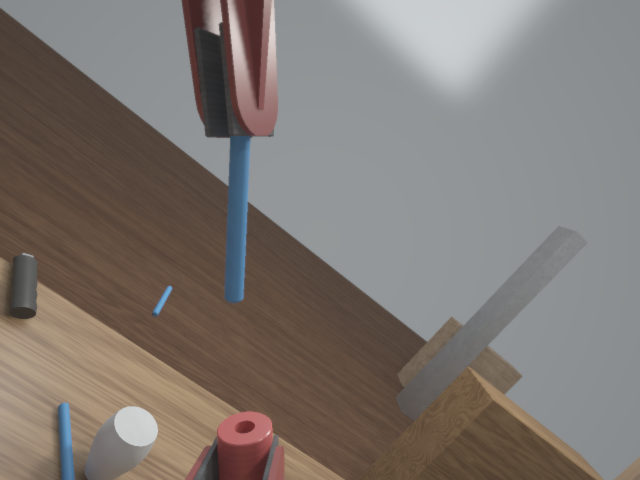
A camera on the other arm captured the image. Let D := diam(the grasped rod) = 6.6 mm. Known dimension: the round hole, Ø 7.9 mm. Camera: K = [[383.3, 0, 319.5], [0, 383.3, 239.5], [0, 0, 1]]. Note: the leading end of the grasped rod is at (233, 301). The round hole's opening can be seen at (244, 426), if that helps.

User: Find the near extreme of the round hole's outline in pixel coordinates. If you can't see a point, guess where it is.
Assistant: (245, 433)
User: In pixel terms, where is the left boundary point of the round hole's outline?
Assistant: (234, 428)
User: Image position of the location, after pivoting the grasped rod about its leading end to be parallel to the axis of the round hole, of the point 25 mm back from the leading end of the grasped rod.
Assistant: (230, 231)
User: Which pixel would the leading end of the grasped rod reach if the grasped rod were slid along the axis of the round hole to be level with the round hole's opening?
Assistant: (238, 432)
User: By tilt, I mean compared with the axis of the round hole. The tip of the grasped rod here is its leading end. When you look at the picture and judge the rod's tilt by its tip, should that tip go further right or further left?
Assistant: The tip should go further right.
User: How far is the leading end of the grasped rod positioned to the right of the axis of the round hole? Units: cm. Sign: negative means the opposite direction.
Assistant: -0.2
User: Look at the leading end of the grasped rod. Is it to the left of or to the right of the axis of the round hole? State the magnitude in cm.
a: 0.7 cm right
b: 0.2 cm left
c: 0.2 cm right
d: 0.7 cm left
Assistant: b
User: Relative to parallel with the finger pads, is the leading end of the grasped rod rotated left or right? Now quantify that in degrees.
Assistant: 5 deg left
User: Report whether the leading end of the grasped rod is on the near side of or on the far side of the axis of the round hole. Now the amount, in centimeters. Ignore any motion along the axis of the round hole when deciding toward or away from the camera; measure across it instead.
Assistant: 0.3 cm to the near side
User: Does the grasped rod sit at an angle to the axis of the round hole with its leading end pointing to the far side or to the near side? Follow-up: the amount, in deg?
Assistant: 2 deg to the far side
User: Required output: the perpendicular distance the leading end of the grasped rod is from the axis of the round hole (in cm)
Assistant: 0.4
